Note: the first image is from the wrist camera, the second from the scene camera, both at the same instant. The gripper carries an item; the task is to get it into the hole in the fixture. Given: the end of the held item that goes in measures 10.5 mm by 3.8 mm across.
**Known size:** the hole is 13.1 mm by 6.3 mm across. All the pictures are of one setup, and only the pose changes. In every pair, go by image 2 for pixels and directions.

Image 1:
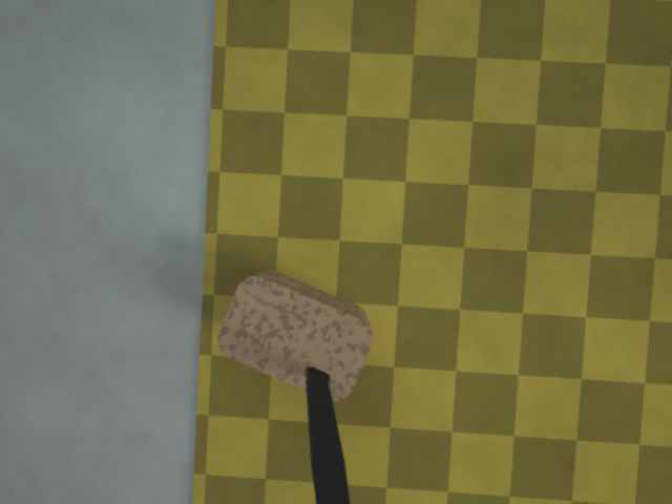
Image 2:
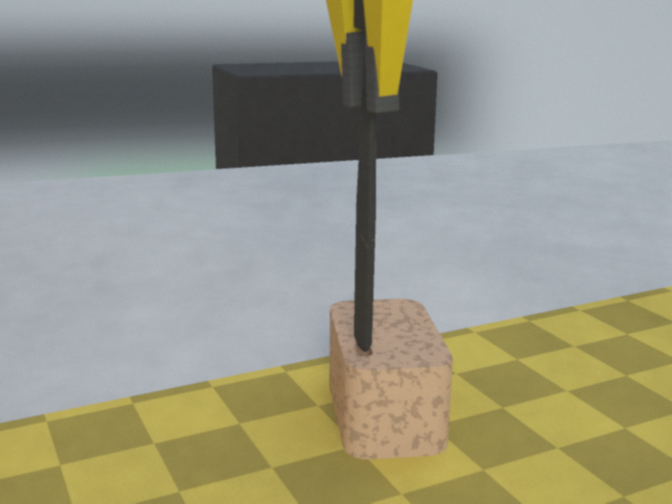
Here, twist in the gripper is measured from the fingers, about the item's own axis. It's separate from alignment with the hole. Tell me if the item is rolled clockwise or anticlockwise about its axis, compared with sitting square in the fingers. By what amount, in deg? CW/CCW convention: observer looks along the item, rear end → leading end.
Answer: 0°
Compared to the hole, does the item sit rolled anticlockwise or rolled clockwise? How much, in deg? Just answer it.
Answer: Anticlockwise, 22°
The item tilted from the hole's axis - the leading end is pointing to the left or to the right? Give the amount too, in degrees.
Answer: 0°
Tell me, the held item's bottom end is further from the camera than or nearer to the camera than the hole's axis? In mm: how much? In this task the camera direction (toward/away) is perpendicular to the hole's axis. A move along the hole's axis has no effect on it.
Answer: 0.0 mm
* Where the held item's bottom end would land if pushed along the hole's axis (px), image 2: x=362, y=349

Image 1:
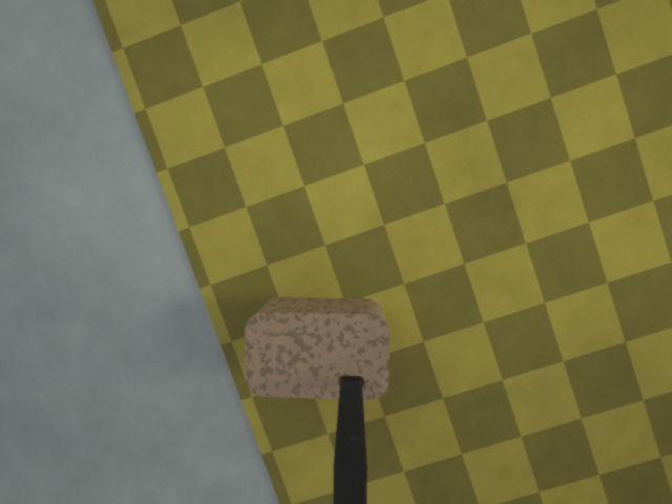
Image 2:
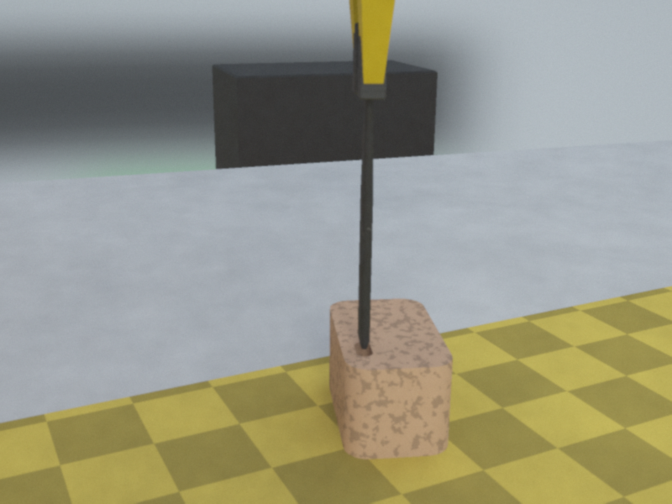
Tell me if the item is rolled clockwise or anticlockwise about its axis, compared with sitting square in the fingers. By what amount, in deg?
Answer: 0°
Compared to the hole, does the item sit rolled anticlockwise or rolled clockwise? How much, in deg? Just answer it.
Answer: 0°
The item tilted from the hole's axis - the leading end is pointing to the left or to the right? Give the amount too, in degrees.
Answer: 0°
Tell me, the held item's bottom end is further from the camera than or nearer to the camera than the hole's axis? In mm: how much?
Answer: 0.0 mm
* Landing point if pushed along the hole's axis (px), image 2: x=363, y=349

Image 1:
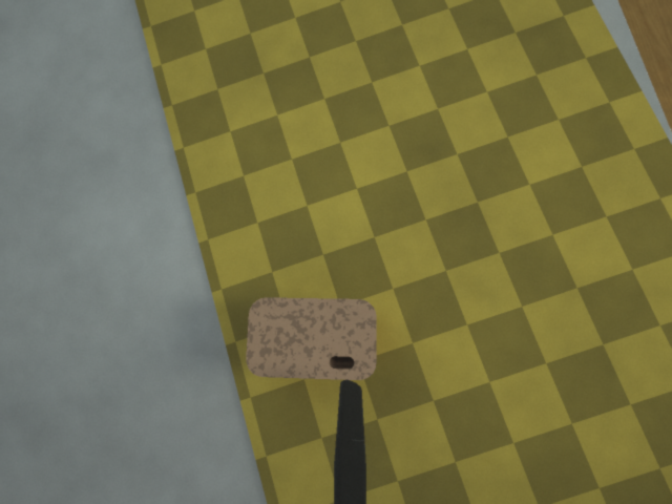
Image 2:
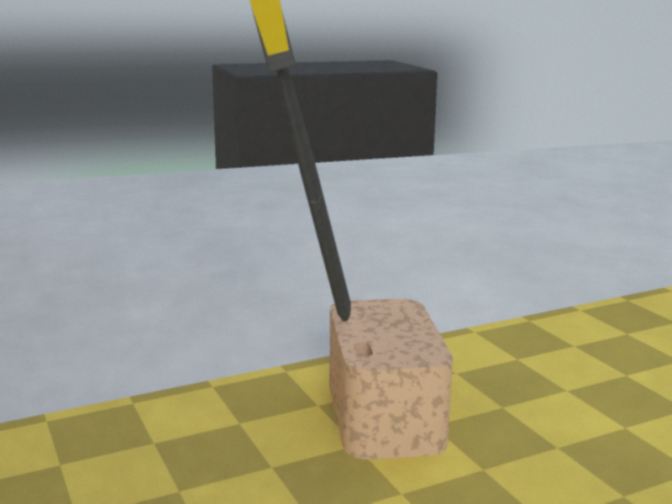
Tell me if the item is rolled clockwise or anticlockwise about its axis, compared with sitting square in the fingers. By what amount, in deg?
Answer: Clockwise, 21°
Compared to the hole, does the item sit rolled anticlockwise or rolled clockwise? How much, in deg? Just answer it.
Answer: Clockwise, 21°
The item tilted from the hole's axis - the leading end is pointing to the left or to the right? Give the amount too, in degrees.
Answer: Right, 14°
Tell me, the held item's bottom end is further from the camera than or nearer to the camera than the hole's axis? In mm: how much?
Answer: Nearer, 6.5 mm
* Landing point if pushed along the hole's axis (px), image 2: x=346, y=356
